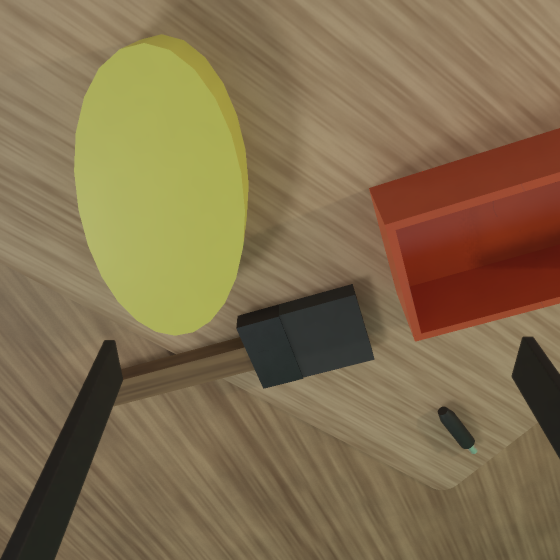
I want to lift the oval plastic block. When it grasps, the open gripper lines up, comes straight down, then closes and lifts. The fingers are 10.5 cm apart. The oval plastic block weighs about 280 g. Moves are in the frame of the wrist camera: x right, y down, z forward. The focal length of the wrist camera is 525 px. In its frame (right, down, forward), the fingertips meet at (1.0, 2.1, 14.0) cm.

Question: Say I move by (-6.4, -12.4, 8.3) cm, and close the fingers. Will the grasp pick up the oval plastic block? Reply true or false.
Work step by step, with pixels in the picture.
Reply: Open fingertips: (29, 38) and (276, 36)
Their height above the table: 1.7 cm
Way in: clear.
The fingers overlap it by 1.9 cm from their tips.
They meet a corner or a slope.
That's too steep for friction to hold.
Answer: false

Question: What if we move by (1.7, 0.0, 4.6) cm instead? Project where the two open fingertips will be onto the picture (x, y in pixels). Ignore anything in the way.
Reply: (208, 339) and (506, 337)
